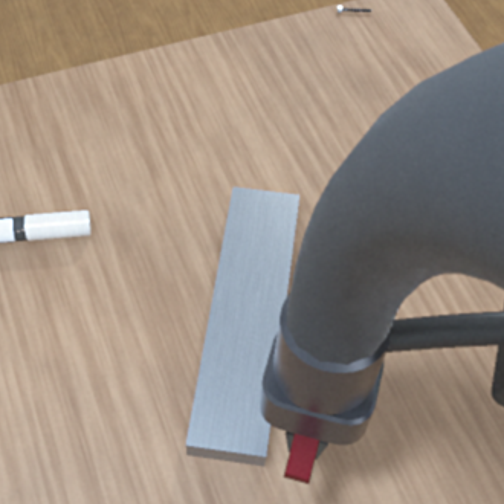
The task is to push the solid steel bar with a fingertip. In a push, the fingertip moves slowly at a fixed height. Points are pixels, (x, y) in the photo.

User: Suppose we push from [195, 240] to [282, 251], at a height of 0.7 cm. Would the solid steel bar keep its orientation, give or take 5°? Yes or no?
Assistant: No
